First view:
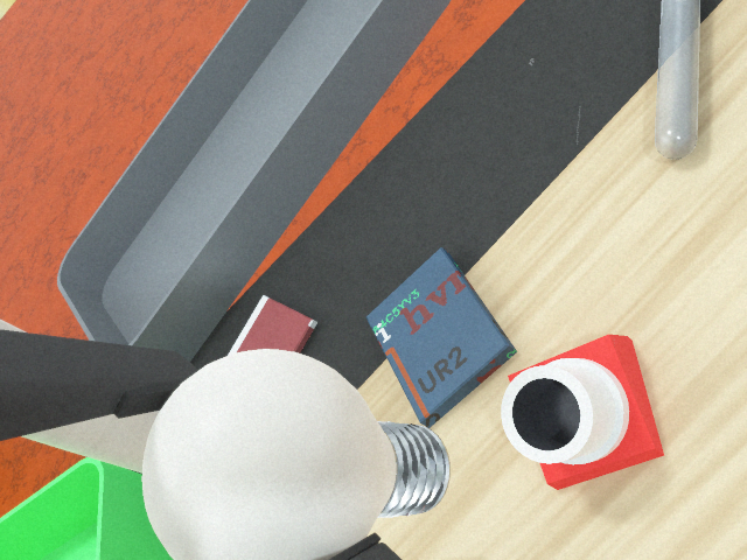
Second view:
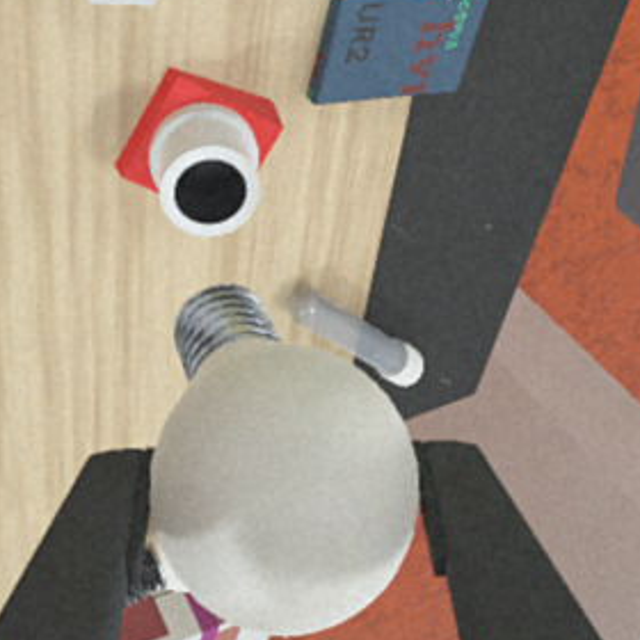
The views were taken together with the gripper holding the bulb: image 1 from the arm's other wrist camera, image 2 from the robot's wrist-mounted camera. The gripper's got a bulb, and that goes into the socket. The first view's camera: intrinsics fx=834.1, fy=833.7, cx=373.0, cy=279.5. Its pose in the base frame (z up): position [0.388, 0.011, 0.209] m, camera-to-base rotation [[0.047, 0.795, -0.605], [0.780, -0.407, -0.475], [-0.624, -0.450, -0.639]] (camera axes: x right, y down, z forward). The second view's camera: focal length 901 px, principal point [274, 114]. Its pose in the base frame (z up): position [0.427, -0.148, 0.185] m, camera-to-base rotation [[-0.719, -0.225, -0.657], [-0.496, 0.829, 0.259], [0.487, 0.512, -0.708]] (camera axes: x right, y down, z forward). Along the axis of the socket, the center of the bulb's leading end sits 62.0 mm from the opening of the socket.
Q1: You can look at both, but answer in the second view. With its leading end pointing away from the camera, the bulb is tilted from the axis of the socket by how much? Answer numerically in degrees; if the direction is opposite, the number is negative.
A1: -1

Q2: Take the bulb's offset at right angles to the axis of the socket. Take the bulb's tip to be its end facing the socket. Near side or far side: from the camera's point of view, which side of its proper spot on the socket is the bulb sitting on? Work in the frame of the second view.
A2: Near side

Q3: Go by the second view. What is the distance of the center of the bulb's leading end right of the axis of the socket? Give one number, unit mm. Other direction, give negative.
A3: -2.9

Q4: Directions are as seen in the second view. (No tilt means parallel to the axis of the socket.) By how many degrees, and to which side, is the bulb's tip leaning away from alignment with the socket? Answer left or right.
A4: 8 degrees, left

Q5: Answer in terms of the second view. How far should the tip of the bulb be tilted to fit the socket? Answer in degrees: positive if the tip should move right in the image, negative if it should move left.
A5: +8°

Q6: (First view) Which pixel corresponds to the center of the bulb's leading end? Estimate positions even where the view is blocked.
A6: [416, 468]

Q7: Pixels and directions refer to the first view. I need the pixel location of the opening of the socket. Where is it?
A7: [545, 414]

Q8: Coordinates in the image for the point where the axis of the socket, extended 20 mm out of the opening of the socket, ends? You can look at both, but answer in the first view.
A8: [512, 418]

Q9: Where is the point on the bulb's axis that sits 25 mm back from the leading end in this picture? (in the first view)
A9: [325, 469]

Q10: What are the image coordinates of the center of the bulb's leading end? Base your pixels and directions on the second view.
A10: [218, 322]

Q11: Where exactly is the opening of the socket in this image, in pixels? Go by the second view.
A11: [210, 192]

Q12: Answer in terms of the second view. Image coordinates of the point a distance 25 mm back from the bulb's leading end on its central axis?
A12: [257, 416]

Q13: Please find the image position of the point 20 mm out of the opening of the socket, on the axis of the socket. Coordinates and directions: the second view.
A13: [218, 233]

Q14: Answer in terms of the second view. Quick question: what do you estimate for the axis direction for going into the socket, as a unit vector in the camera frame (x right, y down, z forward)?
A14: [-0.15, -0.37, 0.91]

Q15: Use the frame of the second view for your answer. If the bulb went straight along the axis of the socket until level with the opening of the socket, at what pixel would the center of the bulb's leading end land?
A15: [194, 170]

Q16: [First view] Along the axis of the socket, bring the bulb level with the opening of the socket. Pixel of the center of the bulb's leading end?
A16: [542, 443]

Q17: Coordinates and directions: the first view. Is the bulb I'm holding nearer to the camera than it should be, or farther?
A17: It's farther than it should be.
